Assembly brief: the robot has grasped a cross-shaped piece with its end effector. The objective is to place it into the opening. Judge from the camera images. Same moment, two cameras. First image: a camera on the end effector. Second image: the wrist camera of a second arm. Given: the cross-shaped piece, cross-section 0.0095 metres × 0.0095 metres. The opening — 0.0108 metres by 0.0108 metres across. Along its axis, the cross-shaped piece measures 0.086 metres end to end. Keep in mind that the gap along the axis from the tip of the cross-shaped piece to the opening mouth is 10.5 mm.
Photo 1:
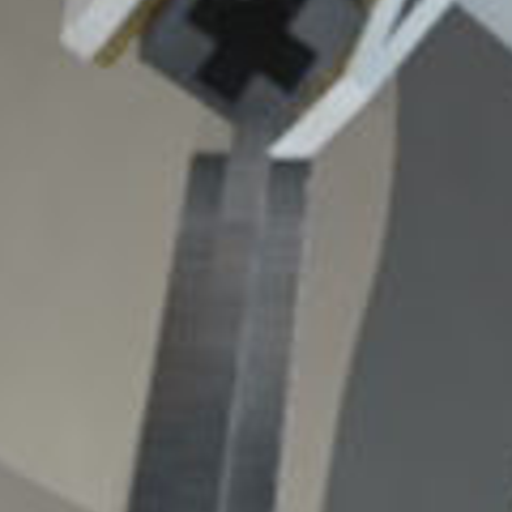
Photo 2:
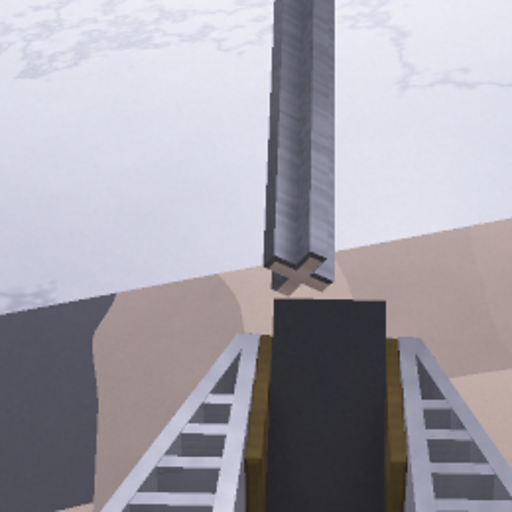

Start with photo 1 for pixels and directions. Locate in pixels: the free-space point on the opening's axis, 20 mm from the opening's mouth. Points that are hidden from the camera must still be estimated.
(255, 109)
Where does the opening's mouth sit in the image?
(251, 36)
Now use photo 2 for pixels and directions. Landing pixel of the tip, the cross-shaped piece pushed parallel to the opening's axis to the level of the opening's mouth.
(296, 347)
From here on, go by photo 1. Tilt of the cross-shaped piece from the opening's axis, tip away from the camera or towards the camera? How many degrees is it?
7° towards
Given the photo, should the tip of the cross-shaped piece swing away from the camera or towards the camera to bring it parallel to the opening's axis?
away
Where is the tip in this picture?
(251, 167)
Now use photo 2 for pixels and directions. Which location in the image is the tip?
(298, 277)
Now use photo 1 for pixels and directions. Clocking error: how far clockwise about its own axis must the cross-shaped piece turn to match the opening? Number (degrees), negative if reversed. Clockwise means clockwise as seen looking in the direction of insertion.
33
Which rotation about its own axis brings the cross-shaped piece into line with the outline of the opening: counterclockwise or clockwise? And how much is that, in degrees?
33° clockwise
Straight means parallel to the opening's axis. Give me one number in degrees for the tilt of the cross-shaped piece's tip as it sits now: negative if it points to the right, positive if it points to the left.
-5°
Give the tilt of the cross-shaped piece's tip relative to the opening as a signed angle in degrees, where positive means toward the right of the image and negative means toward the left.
+5°
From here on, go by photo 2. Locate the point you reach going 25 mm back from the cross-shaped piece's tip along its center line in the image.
(301, 141)
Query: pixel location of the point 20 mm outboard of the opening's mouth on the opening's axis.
(332, 191)
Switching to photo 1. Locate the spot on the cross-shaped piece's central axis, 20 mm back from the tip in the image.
(234, 289)
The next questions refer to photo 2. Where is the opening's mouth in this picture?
(329, 325)
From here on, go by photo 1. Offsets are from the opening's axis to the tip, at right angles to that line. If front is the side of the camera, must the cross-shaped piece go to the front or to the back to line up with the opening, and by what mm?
To the front, 7.3 mm.
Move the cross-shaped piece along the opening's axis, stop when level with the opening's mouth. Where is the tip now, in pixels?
(249, 128)
